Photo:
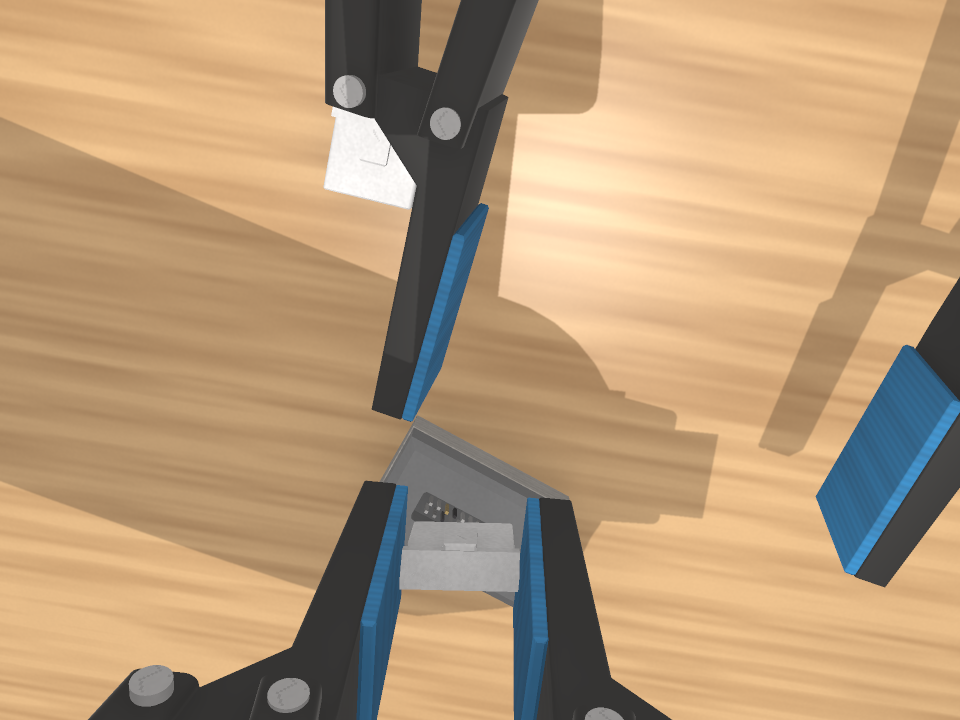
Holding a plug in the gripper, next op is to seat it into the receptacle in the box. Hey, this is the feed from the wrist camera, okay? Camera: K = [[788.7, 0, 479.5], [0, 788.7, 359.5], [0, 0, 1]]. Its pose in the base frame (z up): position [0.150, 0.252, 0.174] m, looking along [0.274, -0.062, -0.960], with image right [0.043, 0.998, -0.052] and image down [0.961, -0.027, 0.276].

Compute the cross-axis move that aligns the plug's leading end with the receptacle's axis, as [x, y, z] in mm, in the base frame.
[4.0, -1.3, 0.7]
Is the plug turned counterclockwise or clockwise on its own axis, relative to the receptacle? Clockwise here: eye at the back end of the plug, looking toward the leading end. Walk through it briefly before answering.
Across its leading end, its midline runs from (413, 537) to (512, 539)
Matched to the receptacle, that would run from (419, 514) to (505, 561)
So it's rolled about 28° counterclockwise
Final answer: counterclockwise
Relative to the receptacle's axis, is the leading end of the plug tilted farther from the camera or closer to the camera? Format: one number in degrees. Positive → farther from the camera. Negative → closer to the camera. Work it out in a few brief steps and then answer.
Leading end at (462, 538)
10 mm back along its center line: (460, 556)
If it were straight, that would be at (463, 558)
The difference has a component of 1.3 px closer to the camera
At about 5.33 px/mm, that's 1.3 / 5.33 = 0.2 mm
Its back end leans asin(0.2 / 10) = 1° that way, so its leading end points farther from the camera
Final answer: 1
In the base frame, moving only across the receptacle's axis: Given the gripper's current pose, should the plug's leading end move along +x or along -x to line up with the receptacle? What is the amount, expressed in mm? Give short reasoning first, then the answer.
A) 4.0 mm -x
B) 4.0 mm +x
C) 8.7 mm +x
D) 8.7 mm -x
Move right ≈ -1.2 mm, along [0.04, 1.00, -0.08]
Move farther from the camera ≈ 4.1 mm, along [0.99, -0.02, 0.15]
x: -1.2 × 0.04 + 4.1 × 0.99 = 4.0 mm
Final answer: B
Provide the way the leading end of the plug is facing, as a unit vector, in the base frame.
[0.17, -0.05, -0.98]
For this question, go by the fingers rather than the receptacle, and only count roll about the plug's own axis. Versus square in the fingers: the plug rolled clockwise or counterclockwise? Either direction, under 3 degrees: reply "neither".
counterclockwise
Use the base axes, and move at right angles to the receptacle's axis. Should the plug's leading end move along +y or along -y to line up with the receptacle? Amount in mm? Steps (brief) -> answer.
Move right ≈ -1.2 mm, along [0.04, 1.00, -0.08]
Move farther from the camera ≈ 4.1 mm, along [0.99, -0.02, 0.15]
y: -1.2 × 1.0 + 4.1 × -0.02 = -1.3 mm
Final answer: -y, 1.3 mm
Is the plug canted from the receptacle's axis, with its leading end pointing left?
no
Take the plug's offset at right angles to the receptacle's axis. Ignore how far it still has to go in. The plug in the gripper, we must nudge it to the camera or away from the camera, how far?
Away from the camera, 4.1 mm.
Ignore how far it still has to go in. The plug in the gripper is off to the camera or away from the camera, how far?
To the camera, 4.1 mm.
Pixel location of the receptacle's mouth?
(456, 525)
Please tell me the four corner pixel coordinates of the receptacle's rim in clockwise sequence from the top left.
(424, 490), (503, 532), (487, 559), (409, 518)
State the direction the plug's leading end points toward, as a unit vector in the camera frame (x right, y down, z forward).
[0.01, -0.11, 0.99]
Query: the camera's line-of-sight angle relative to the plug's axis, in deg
19 degrees
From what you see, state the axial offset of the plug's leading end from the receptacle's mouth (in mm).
19.2 mm
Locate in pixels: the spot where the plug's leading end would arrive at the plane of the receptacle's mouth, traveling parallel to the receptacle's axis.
(461, 506)
